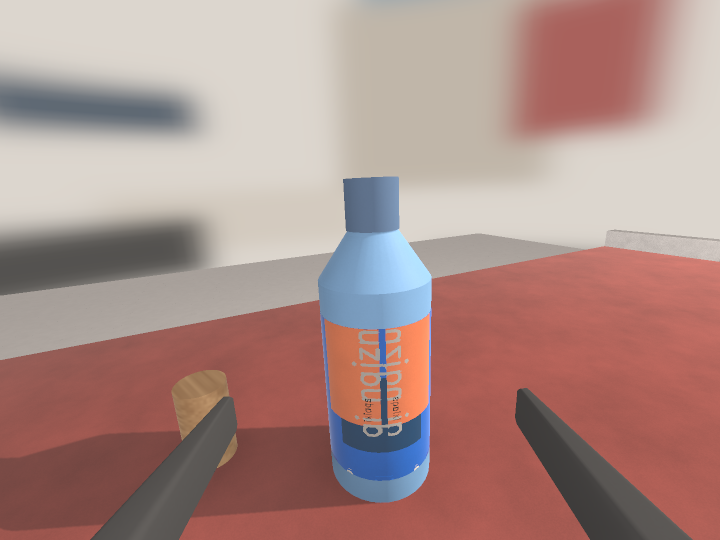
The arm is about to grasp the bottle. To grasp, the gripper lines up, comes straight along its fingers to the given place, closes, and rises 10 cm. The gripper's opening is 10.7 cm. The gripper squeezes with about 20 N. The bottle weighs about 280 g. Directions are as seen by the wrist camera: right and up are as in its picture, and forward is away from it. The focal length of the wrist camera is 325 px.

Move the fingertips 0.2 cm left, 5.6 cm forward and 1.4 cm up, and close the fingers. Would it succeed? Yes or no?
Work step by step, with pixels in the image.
Open fingertips: (269, 342) and (462, 336)
Their height above the table: 8.5 cm
Way in: clear.
The fingers overlap it by 2.5 cm from their tips.
Width at the pads: 5.9 cm
Once gripped, the pads press on it about 10° from head-on.
Weight: about 280 g
Center of mass: (376, 357)
The pads can hold that.
Answer: Yes
